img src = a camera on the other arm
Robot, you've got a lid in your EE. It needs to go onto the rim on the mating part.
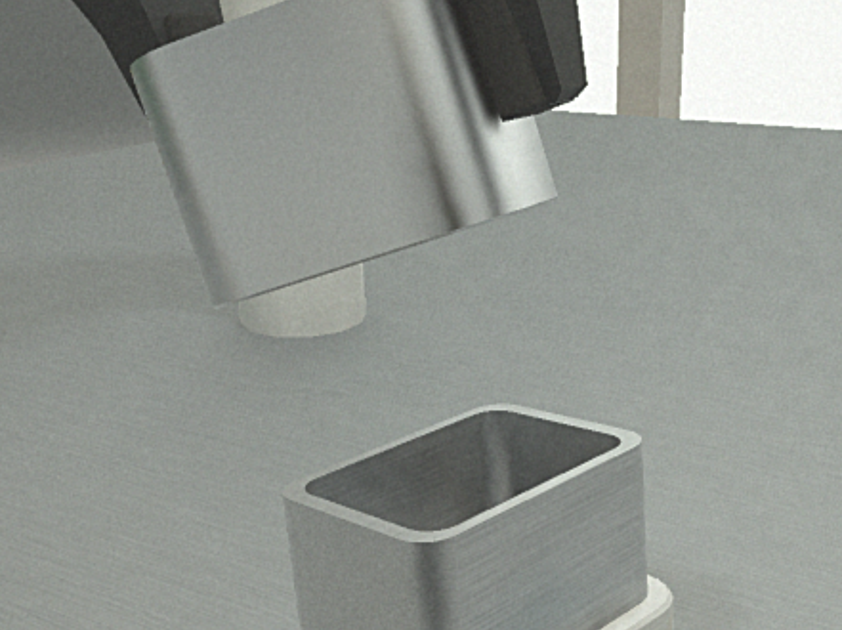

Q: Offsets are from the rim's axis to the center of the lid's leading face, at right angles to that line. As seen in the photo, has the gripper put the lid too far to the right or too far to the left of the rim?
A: It has put it too far to the left.

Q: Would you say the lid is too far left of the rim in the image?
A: Yes

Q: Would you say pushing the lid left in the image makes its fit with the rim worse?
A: Yes

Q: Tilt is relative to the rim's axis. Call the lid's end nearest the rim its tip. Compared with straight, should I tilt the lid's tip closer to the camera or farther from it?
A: Farther from the camera.

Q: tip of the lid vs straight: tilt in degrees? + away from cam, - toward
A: -10°

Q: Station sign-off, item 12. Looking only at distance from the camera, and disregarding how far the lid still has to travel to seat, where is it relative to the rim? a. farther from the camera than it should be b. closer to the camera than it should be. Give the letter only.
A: b

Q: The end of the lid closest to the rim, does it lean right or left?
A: It leans right.
